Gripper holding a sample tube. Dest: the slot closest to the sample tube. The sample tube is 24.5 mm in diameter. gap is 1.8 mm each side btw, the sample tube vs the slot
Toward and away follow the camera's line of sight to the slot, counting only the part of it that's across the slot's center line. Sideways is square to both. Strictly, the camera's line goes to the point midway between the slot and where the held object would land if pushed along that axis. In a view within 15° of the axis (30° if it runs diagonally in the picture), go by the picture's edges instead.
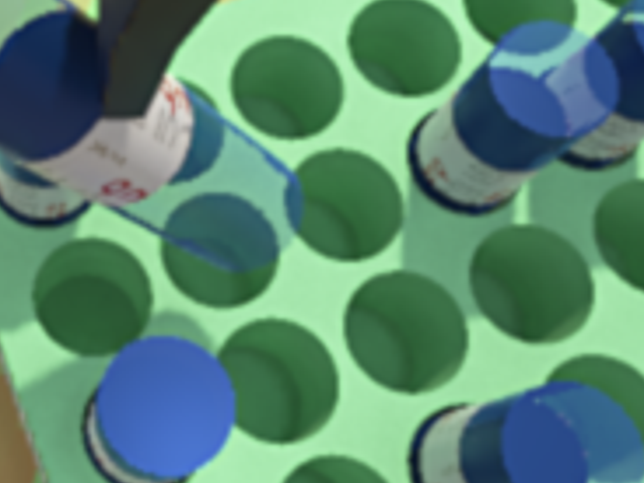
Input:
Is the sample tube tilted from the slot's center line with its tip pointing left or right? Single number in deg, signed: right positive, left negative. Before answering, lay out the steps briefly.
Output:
Tip at x=244, y=211
50 mm back along its center line: x=115, y=128
If it were straight, that would be at x=295, y=125
The difference has a component of 155.5 px left
At about 6.37 px/mm, that's 155.5 / 6.37 = 24.4 mm
Its back end leans asin(24.4 / 50) = 29° that way, so its tip points right
Answer: 29
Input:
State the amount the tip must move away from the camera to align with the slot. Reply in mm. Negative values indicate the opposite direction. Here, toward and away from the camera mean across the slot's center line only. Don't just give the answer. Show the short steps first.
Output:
Tip at x=244, y=211, slot at x=219, y=249
Gap along the axis ≈ 46.1 mm
Pushed straight in, it lands at x=213, y=263
Its miss has a component of 15.3 px toward the camera
Scale that way ≈ 4.15 px/mm
Offset = 15.3 / 4.15 = 3.7 mm
Answer: 3.7
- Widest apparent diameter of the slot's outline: 123 px
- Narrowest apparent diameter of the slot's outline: 115 px
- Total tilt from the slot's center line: 33°
